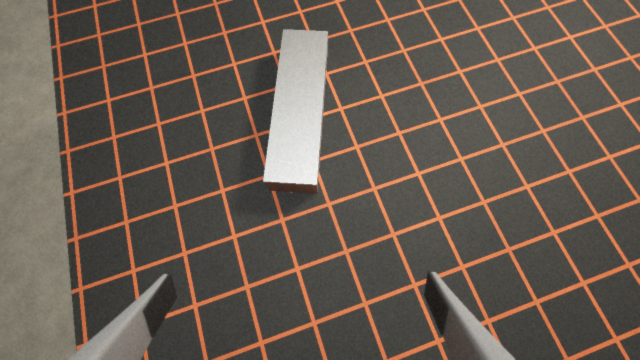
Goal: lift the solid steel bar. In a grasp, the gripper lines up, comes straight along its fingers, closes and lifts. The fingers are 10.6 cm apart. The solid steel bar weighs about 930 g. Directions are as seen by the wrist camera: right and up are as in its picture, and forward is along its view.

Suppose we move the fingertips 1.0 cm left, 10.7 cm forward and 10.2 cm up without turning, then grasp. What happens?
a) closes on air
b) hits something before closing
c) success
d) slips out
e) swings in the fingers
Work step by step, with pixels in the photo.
Open fingertips: (228, 107) and (363, 105)
Their height above the table: 1.5 cm
Way in: clear.
The fingers overlap it by 1.9 cm from their tips.
Width at the pads: 3.8 cm
Once gripped, the pads press on it about 5° from head-on.
Weight: about 930 g
Center of mass: (299, 108)
The pads can hold that.
Answer: c
